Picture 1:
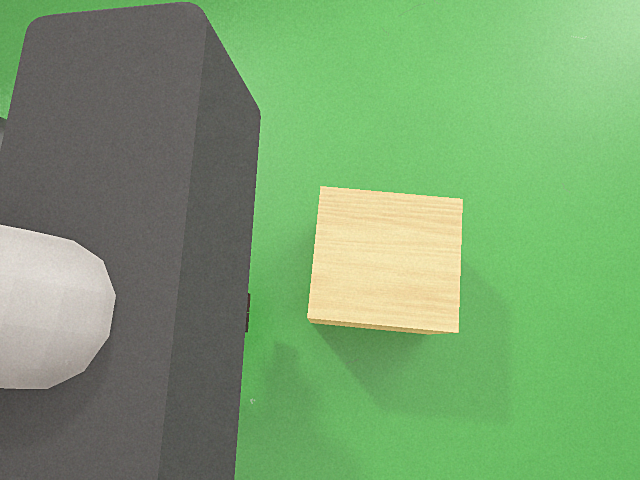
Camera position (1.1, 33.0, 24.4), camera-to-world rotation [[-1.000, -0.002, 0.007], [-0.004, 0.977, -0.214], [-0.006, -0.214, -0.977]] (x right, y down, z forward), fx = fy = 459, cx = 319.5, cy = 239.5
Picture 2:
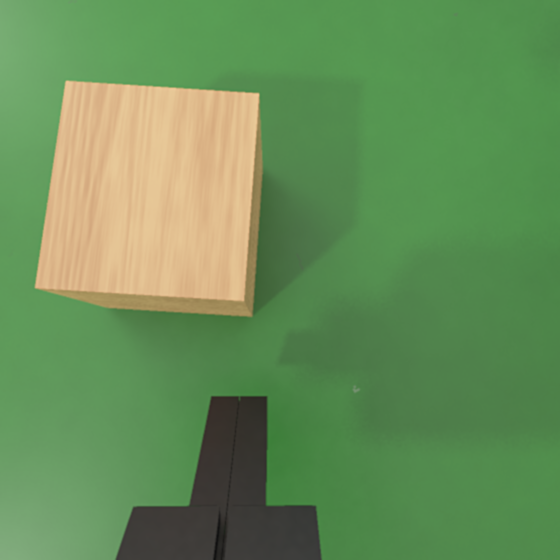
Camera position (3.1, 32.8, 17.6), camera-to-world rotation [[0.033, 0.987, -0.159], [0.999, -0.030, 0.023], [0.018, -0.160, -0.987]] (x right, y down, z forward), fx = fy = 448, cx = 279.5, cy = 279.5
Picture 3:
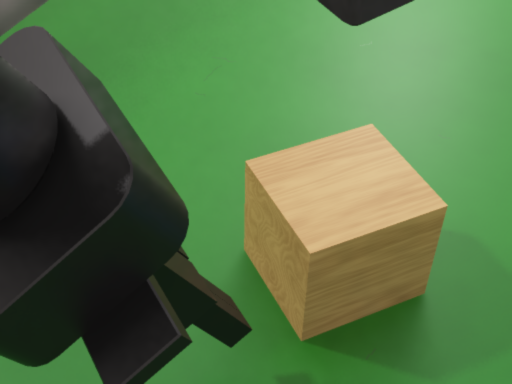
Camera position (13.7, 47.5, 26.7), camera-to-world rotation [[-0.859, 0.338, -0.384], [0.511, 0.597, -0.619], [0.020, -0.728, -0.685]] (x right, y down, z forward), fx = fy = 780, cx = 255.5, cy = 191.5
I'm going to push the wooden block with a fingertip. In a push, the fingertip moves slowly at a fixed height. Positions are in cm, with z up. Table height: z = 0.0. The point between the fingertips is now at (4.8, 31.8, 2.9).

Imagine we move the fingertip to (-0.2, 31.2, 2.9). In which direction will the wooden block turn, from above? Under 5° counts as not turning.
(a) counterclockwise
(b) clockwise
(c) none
a

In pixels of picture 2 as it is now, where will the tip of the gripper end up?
(220, 254)

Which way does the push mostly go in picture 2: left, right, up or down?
up

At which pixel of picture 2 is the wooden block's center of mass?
(172, 215)
